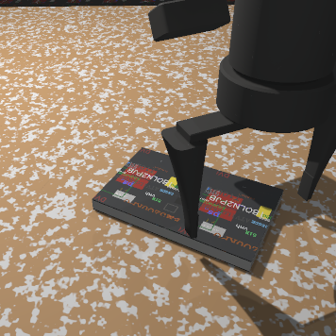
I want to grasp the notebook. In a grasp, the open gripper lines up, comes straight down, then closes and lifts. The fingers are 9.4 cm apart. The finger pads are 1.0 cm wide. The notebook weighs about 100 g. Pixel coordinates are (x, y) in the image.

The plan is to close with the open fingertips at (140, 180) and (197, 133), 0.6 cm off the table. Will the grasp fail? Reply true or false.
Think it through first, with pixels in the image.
Way in: a finger hits the notebook at (145, 178).
Answer: true
